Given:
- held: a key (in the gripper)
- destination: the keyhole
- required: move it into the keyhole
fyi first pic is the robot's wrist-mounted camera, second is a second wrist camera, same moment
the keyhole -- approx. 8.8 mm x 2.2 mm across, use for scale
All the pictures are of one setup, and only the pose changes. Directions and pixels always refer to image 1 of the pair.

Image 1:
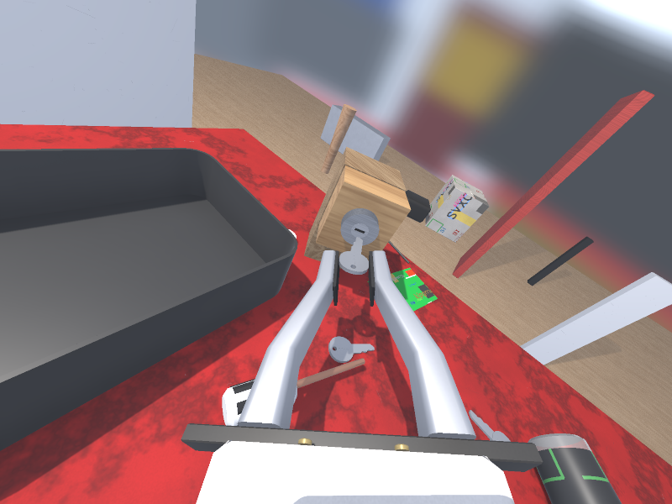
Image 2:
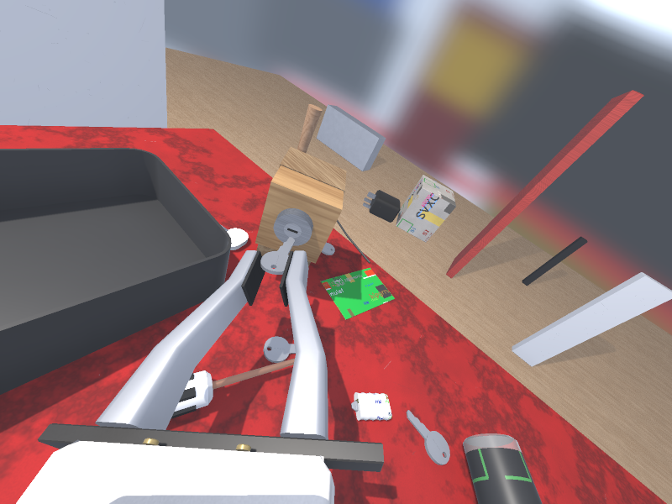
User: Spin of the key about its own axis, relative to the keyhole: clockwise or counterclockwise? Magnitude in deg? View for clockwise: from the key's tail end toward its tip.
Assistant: 11 degrees counterclockwise

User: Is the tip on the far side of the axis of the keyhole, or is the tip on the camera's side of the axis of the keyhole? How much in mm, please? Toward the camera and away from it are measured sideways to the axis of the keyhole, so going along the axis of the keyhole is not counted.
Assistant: 5.0 mm to the far side

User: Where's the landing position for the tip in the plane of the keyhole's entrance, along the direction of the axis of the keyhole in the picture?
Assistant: (357, 235)

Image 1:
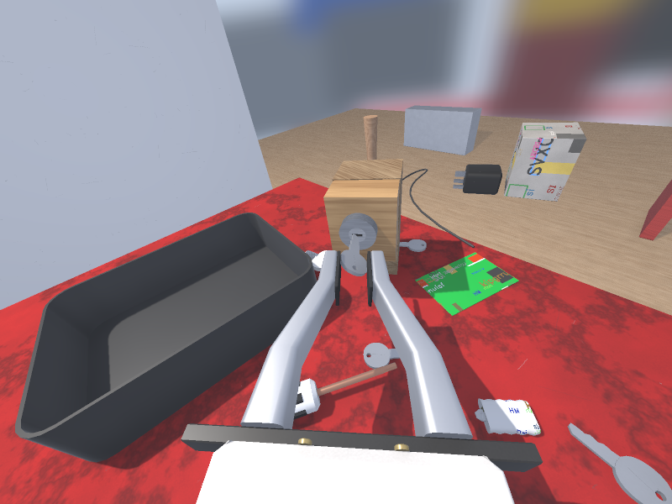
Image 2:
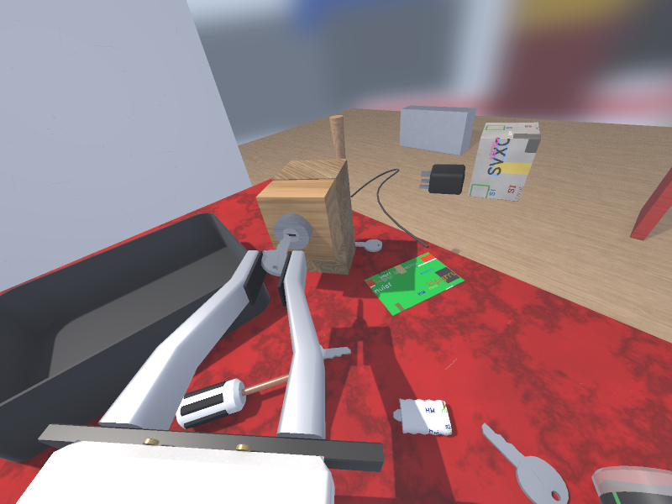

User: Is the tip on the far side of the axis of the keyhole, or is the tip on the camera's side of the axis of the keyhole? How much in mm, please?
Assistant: 1.5 mm to the camera's side

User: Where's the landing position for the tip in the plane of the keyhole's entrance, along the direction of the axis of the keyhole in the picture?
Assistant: (354, 232)

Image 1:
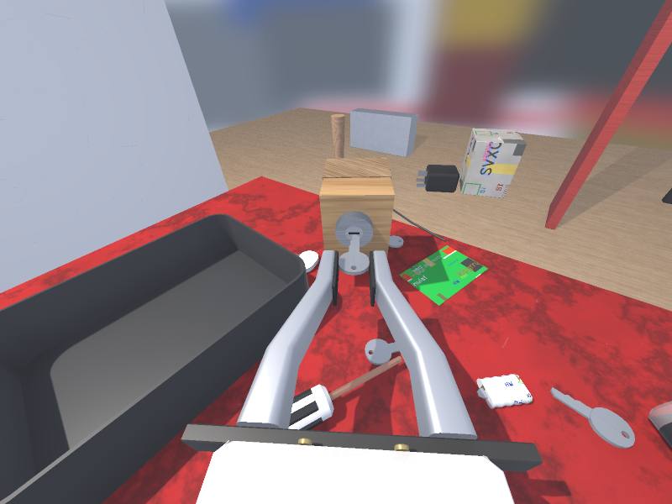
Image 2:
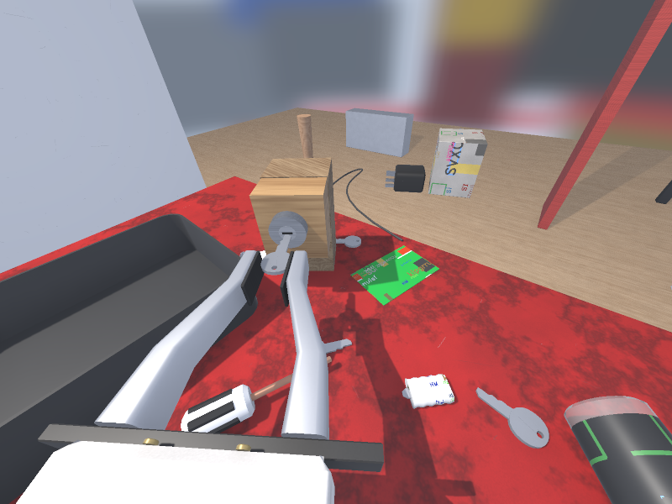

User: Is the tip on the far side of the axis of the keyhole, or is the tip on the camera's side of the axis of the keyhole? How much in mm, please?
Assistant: 0.0 mm

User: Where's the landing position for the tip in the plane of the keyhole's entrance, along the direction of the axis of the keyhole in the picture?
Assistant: (354, 233)

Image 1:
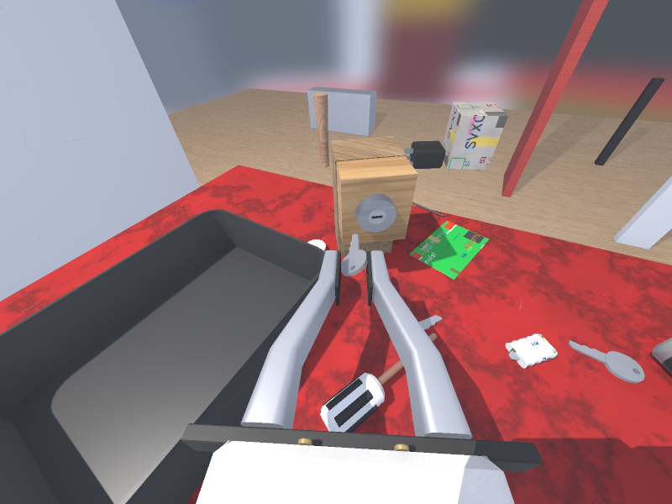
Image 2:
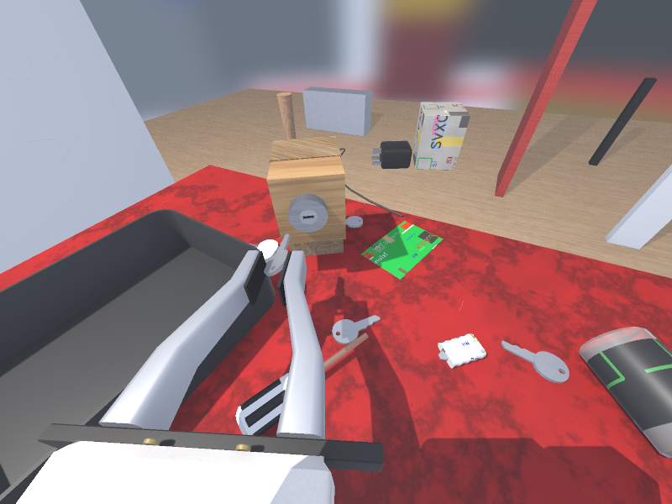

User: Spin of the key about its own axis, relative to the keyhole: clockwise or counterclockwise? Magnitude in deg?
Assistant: 32 degrees counterclockwise

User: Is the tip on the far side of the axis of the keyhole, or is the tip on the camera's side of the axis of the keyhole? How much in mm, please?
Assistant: 6.7 mm to the far side

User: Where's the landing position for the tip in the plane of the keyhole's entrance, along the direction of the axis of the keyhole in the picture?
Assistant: (353, 231)

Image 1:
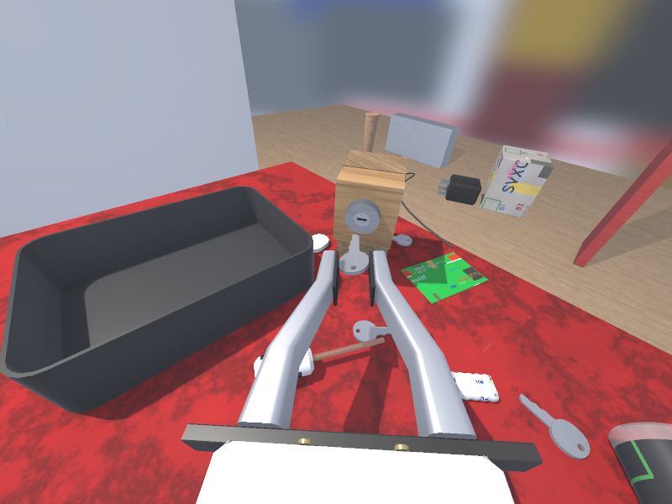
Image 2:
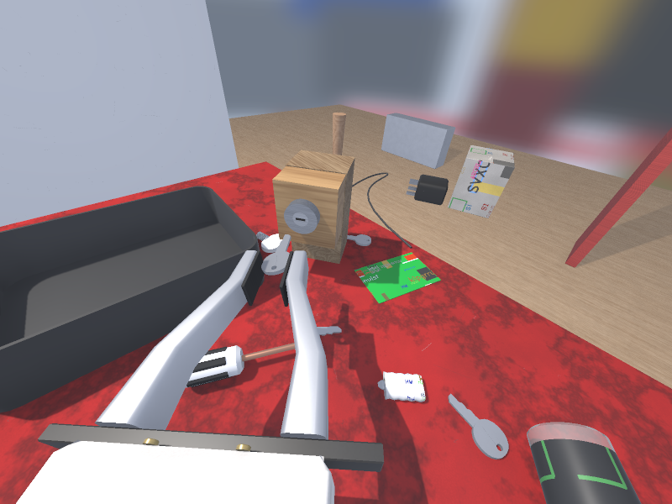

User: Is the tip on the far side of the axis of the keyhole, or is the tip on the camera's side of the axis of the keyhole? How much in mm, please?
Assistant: 0.3 mm to the camera's side

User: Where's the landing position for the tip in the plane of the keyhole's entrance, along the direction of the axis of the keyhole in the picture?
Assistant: (358, 218)

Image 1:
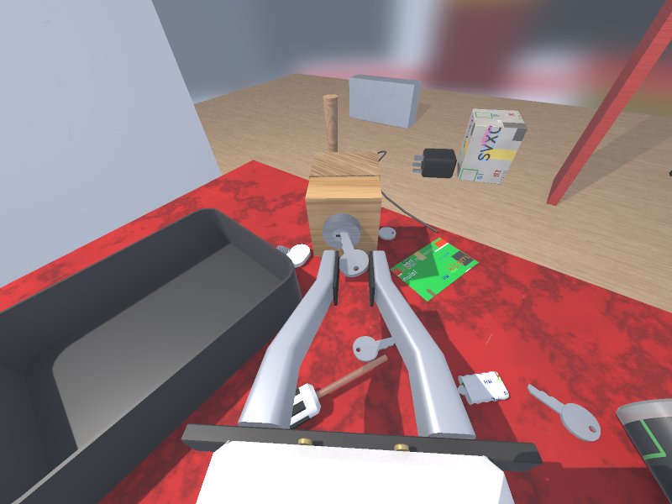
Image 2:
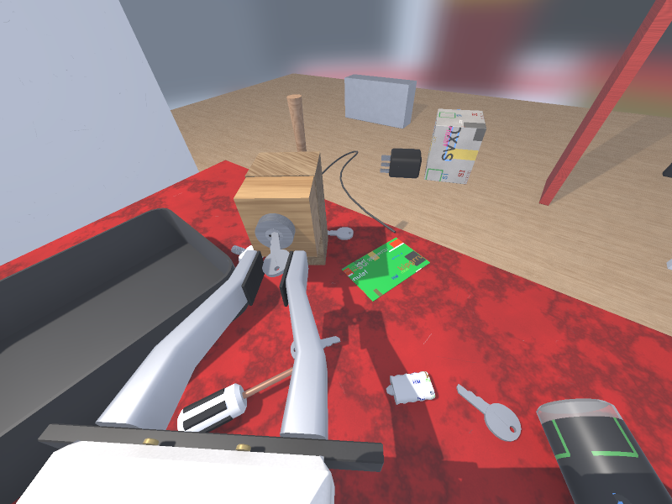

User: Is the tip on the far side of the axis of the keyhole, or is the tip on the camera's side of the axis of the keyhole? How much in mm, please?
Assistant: 3.2 mm to the camera's side

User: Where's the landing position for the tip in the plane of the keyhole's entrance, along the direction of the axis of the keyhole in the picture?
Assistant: (341, 232)
